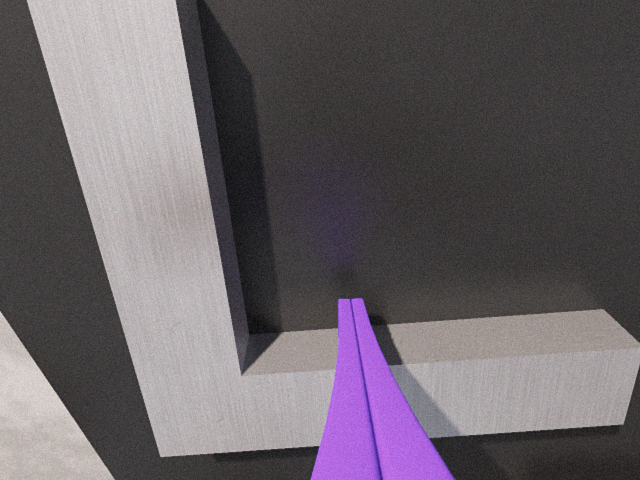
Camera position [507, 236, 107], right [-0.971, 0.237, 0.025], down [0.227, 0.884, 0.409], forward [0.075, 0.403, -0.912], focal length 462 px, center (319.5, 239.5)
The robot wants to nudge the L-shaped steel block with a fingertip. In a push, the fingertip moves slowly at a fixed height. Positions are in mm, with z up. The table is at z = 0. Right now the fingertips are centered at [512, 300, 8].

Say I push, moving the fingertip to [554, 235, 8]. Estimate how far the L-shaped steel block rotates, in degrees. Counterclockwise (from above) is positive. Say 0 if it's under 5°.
14
